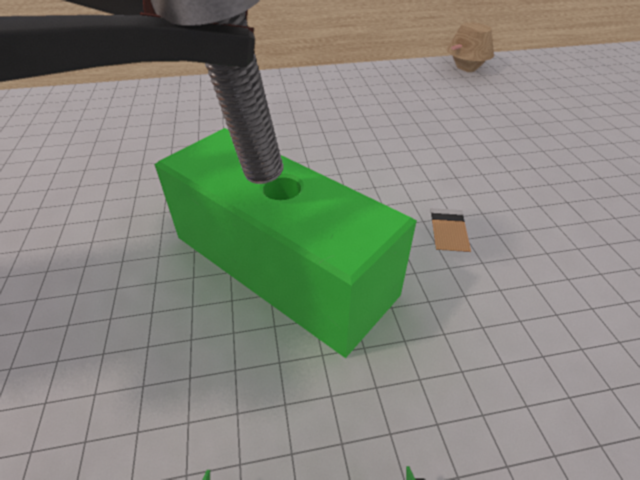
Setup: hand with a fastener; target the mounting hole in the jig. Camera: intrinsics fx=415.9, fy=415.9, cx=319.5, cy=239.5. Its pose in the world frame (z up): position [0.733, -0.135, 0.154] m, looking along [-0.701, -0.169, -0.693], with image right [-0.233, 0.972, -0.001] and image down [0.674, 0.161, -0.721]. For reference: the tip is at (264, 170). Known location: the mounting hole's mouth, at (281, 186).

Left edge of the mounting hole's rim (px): (262, 187)
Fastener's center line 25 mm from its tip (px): (247, 117)
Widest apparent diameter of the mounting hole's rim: 39 px
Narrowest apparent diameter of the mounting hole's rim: 23 px
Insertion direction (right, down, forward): [0.00, 0.72, 0.69]
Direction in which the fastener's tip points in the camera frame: [0.12, 0.60, 0.79]
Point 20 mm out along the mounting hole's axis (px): (278, 144)
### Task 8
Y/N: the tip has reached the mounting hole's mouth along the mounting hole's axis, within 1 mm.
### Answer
No
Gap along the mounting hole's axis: 12.6 mm
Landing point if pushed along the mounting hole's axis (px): (266, 196)
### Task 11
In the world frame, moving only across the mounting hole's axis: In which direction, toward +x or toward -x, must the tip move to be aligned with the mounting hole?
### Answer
-x
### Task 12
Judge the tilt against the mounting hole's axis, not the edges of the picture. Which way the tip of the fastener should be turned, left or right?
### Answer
It should be turned to the left.
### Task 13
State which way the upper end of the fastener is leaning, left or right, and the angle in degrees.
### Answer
Left, 7.7 degrees
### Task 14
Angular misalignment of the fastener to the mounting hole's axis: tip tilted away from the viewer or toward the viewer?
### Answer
Away
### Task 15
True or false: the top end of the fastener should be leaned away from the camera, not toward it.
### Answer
True
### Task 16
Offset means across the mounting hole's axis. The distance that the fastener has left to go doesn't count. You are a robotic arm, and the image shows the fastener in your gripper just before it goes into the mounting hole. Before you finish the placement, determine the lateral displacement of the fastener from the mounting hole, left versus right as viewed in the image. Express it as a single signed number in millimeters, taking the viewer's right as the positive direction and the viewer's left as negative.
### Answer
-6.6 mm
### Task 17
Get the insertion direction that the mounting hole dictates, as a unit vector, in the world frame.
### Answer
[0.00, 0.00, -1.00]
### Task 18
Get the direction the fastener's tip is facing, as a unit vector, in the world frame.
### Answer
[-0.18, 0.08, -0.98]
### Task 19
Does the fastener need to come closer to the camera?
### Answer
No.
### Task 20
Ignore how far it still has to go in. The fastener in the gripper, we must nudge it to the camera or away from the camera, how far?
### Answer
Away from the camera, 6.1 mm.
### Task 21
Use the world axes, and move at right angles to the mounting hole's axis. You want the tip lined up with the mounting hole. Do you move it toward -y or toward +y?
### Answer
+y
